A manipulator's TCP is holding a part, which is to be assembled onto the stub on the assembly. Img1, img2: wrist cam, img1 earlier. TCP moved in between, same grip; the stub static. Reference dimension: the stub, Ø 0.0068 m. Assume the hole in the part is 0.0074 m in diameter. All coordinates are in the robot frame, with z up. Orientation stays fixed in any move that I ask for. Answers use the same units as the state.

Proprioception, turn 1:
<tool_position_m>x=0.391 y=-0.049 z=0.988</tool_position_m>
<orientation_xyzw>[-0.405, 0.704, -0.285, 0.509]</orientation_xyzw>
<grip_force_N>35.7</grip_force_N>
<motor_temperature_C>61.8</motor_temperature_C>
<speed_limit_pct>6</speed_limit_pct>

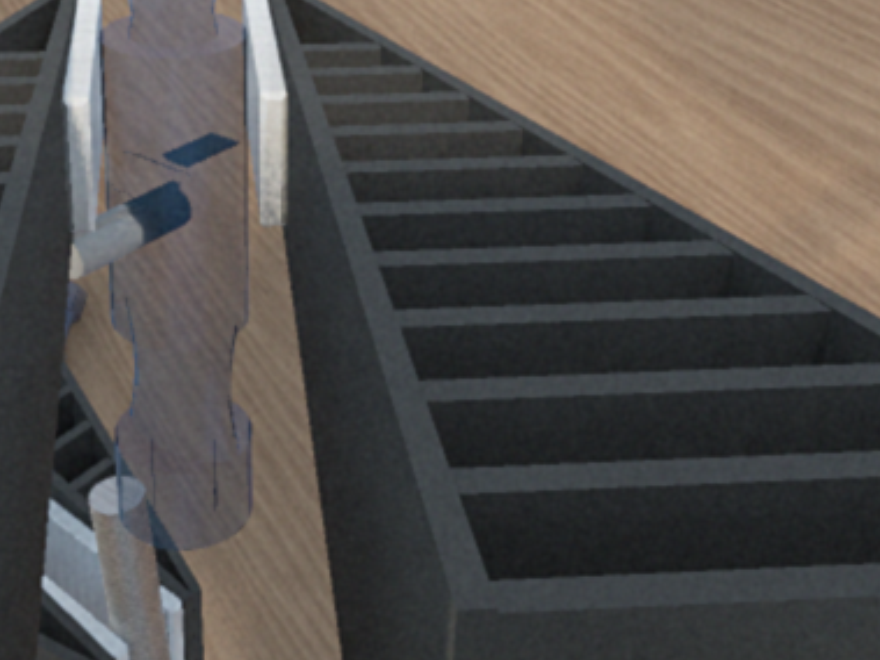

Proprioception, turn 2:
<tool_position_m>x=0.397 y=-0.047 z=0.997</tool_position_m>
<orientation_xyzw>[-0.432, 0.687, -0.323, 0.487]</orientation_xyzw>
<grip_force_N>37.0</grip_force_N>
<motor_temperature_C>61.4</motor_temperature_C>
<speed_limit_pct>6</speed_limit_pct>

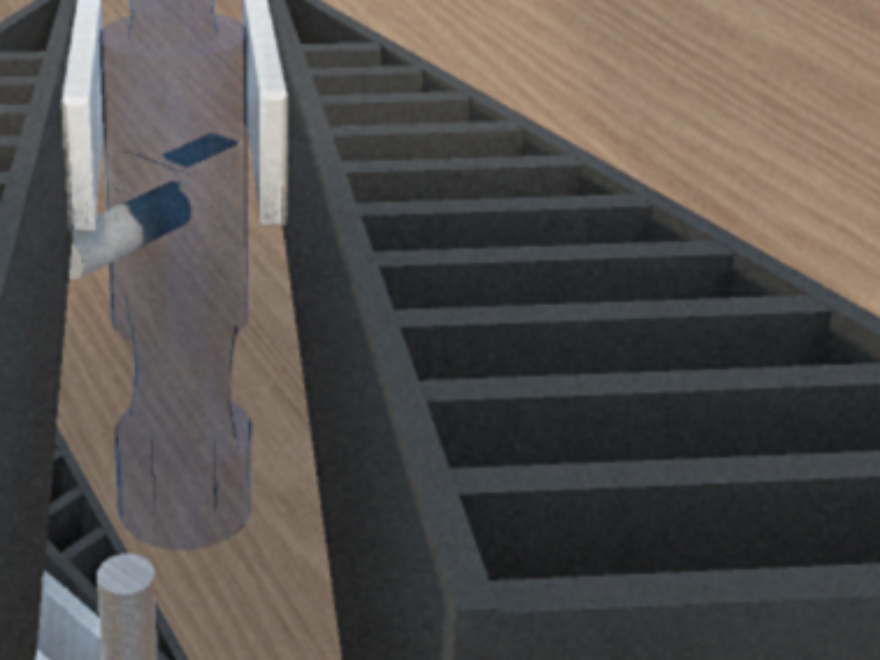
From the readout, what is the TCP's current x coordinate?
0.397

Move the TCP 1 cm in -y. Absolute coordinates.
x=0.397 y=-0.057 z=0.997

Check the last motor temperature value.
61.4 C

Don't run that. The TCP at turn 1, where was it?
x=0.391 y=-0.049 z=0.988
